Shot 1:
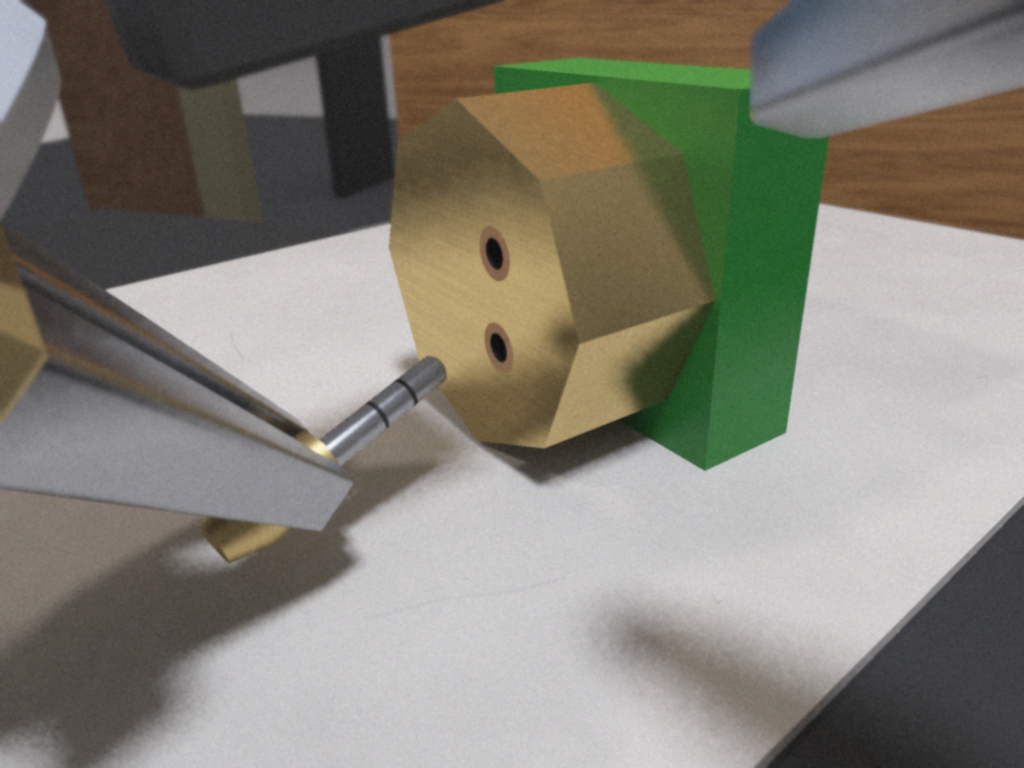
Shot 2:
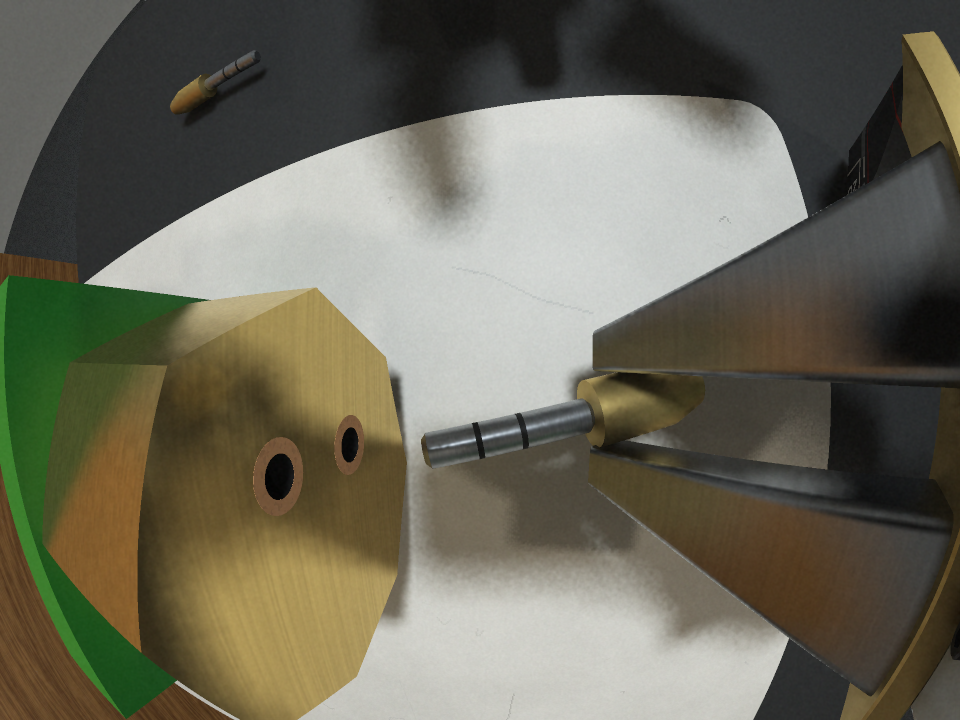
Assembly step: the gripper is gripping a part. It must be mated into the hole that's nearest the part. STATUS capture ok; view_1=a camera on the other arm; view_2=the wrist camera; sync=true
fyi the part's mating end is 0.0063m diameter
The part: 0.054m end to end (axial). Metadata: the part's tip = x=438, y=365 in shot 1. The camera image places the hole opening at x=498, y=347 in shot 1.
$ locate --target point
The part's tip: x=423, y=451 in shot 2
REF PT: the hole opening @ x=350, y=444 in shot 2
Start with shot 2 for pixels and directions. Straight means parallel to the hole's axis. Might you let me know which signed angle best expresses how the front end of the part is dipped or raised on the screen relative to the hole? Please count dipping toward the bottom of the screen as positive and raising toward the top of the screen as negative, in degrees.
+15°
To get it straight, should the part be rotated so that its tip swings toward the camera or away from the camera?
Away from the camera
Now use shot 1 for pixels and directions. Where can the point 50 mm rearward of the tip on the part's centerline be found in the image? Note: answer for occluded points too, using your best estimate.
x=232, y=530
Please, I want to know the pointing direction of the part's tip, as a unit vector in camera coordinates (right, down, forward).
[0.66, -0.57, 0.48]
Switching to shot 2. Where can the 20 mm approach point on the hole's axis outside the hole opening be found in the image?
x=455, y=453
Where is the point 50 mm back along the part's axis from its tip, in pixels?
x=679, y=389
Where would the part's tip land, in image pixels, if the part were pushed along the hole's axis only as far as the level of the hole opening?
x=350, y=445
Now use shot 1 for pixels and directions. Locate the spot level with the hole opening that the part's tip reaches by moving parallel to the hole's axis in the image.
x=498, y=347
